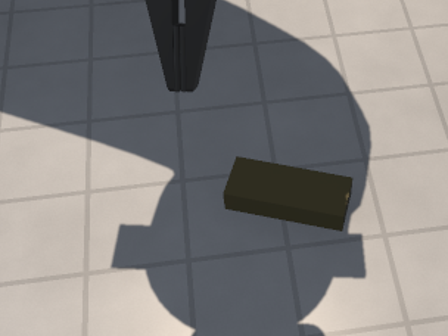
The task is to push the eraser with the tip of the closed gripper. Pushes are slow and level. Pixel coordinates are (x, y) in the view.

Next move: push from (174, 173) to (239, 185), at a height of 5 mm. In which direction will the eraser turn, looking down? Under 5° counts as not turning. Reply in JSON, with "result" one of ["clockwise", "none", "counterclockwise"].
{"result": "none"}
